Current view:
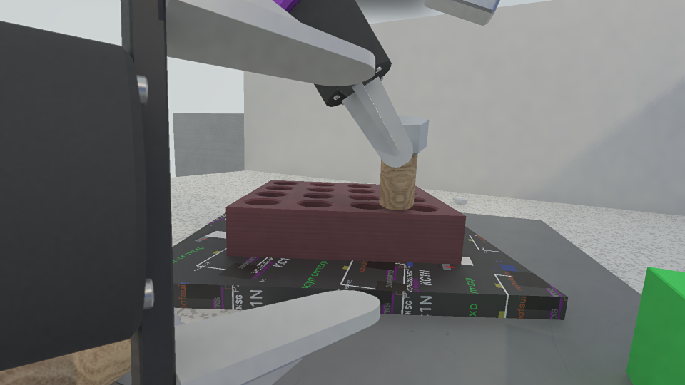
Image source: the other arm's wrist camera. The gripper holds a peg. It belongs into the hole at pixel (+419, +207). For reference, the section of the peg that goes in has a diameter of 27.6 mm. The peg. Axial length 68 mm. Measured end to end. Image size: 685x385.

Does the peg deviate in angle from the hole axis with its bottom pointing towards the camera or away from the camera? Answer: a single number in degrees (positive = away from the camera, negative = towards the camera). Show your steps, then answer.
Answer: If it were straight, the peg would be seen about 79° from end-on
It's seen about 64° from end-on
Its tail end leans 79 - 64 = 15° towards the camera, so its bottom points away from the camera
Answer: 15
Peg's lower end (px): (396, 202)
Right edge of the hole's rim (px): (437, 208)
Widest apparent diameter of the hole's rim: 35 px
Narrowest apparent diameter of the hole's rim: 6 px
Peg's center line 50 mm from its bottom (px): (400, 142)
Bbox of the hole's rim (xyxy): [402, 204, 437, 211]
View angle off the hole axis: 79°
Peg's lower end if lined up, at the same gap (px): (420, 201)
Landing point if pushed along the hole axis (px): (395, 208)
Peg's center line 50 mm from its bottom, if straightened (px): (400, 140)
